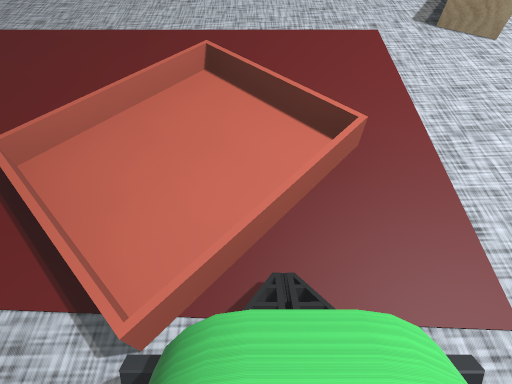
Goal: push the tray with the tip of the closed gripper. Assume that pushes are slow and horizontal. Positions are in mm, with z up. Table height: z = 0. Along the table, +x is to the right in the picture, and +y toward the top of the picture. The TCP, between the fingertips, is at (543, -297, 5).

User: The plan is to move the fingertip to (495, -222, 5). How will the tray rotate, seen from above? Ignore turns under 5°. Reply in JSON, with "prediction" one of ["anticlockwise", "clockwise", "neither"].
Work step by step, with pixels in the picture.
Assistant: The push goes from (283, 284) to (197, 165).
In the picture, it goes mostly up.
The center of mass is at (186, 150).
The push's line passes through the center of mass.
Pushing up, through the center of mass, slides it with almost no turn.
Answer: {"prediction": "neither"}

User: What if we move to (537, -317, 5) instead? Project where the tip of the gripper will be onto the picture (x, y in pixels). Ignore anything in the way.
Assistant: (270, 331)

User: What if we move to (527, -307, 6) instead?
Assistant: (246, 307)

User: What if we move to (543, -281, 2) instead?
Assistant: (280, 255)
